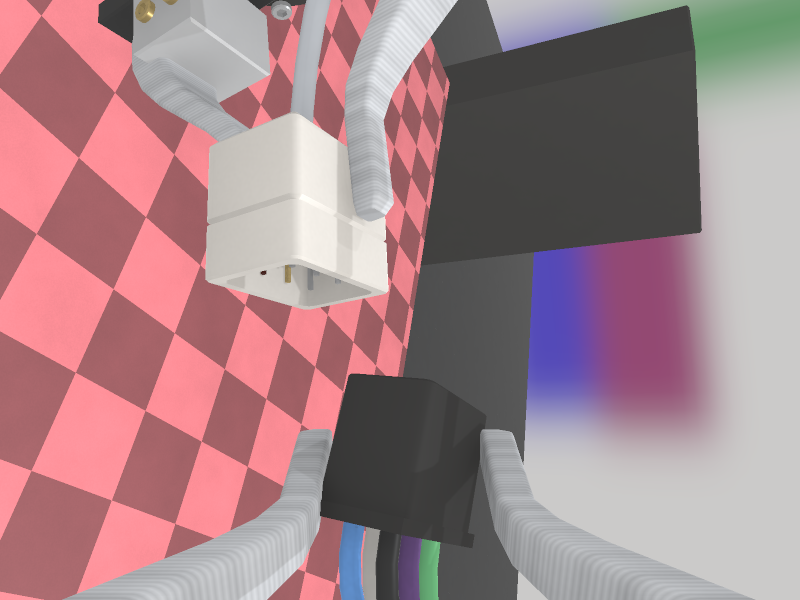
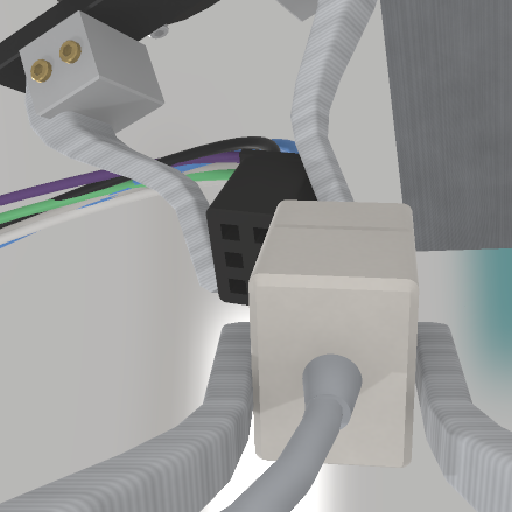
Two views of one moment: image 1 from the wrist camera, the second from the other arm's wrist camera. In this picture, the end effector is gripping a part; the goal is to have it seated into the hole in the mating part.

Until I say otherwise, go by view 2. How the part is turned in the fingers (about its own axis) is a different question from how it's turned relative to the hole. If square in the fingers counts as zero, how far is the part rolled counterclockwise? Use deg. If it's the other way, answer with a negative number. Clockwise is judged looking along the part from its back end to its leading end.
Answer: 30
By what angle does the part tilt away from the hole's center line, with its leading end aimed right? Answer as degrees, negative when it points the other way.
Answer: -7
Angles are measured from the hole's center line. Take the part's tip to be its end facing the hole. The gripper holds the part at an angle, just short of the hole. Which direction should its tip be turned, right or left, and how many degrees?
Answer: Right, 7 degrees
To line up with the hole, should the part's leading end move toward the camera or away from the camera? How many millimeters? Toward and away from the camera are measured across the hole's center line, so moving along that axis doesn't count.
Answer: 10.9 mm toward
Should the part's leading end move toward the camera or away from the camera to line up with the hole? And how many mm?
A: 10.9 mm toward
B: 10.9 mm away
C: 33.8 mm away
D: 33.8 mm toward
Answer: A
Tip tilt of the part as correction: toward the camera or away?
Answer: As correction, the tip should be tilted 14° toward the camera.
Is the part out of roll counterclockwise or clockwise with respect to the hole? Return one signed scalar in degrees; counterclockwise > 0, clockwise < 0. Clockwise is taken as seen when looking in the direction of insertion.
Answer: -1
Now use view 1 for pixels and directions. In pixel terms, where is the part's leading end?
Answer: [420, 395]
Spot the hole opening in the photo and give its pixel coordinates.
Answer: [302, 287]
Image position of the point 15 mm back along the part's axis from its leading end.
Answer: [401, 495]
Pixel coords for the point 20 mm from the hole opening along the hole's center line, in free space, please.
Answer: [303, 409]
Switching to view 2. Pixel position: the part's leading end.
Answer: [250, 262]
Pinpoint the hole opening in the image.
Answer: [343, 282]
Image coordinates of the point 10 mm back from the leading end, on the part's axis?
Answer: [267, 229]
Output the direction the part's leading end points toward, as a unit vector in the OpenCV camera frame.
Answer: [-0.25, 0.49, -0.83]
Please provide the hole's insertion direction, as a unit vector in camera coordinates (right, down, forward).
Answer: [-0.08, 0.32, -0.94]
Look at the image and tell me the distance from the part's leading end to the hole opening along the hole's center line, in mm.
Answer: 19.0
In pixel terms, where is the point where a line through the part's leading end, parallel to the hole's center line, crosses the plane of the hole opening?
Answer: [227, 317]
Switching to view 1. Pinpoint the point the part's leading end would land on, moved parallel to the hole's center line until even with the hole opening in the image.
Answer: [414, 277]
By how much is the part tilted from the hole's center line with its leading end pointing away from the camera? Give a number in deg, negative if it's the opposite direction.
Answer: 4
